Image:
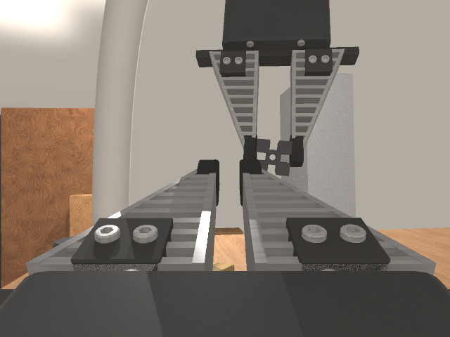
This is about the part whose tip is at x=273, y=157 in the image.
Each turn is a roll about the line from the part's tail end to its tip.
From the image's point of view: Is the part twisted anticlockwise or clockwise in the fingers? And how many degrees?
Clockwise, 4 degrees
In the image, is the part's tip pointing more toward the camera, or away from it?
Toward
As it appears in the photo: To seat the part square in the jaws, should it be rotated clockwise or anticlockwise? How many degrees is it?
Anticlockwise, 4 degrees
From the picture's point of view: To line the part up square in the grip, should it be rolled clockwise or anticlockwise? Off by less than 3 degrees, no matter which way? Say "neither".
Anticlockwise
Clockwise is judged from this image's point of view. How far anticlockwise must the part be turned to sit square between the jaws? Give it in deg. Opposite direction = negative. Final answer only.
4
